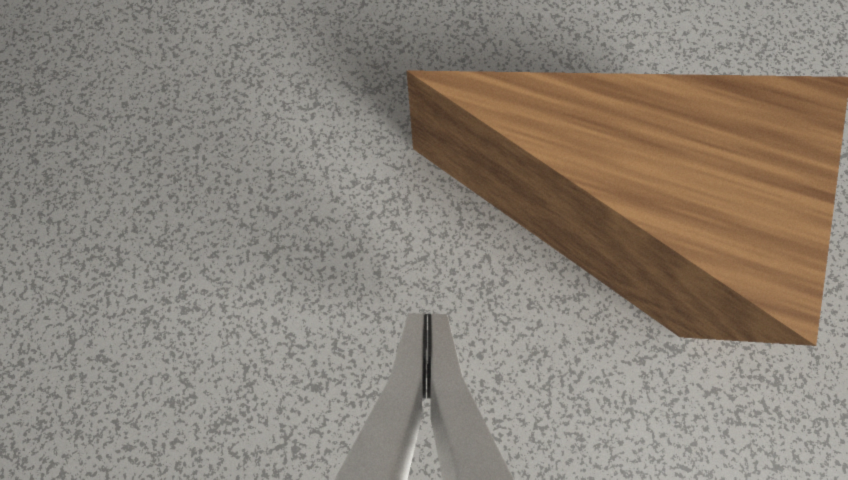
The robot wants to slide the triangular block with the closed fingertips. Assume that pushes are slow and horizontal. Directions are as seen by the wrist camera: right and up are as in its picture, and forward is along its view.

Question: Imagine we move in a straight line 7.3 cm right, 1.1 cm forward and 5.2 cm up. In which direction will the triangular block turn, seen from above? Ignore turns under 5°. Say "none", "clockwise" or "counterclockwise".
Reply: clockwise
